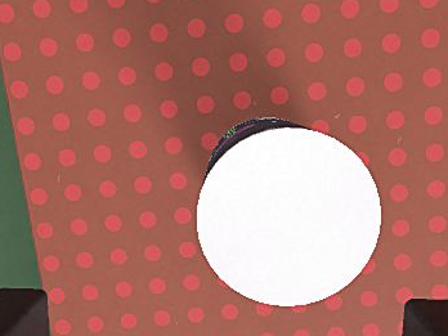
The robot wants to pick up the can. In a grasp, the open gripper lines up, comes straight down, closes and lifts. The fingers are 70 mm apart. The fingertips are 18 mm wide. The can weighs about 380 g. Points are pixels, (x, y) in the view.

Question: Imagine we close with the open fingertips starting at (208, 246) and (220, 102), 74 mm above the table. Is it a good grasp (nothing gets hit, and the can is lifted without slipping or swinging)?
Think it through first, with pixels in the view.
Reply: Way in: a finger hits the can at (226, 276).
Answer: No.
